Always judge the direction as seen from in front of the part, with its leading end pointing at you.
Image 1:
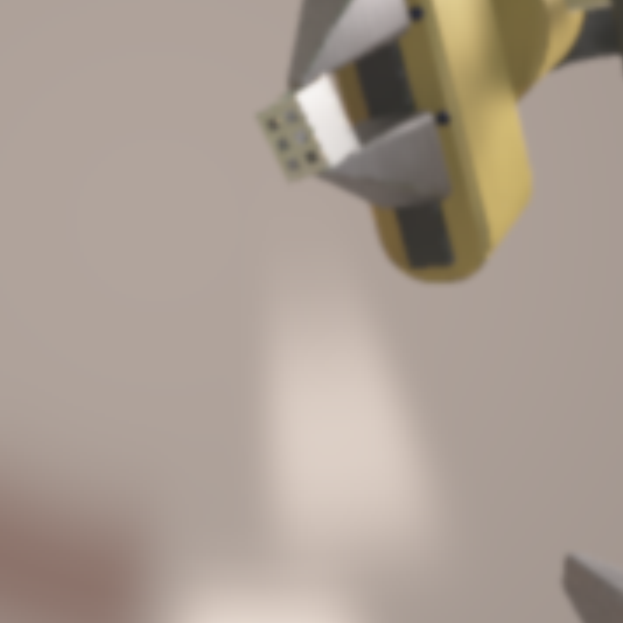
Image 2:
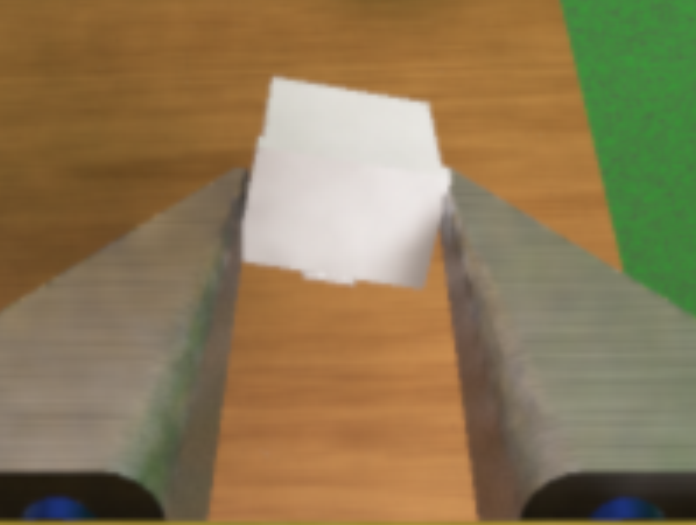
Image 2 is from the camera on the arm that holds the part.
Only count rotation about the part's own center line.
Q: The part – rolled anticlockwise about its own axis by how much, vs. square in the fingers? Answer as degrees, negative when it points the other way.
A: +11
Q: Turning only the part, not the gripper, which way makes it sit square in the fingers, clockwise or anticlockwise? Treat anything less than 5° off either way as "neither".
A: Clockwise
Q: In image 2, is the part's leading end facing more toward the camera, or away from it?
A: Away
